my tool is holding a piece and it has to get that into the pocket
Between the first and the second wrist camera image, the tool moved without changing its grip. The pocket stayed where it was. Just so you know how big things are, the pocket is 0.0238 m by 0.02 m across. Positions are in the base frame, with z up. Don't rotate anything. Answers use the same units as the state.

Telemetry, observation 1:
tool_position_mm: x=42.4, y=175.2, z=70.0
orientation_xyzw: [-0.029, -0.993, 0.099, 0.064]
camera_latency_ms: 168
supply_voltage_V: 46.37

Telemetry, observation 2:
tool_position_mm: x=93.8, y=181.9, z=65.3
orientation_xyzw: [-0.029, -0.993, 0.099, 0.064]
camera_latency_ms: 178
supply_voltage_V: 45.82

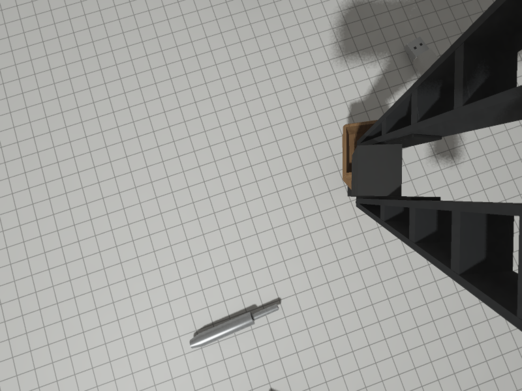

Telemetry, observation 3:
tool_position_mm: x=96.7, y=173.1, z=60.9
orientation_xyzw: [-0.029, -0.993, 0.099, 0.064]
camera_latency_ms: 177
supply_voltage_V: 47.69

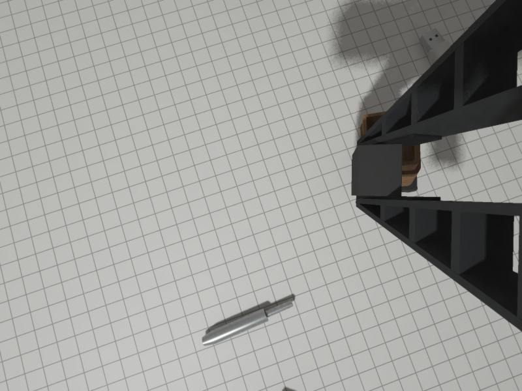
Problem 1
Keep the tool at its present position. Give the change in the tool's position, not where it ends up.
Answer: x=0.0, y=0.0, z=0.0
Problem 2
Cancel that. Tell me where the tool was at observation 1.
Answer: x=42.4, y=175.2, z=70.0
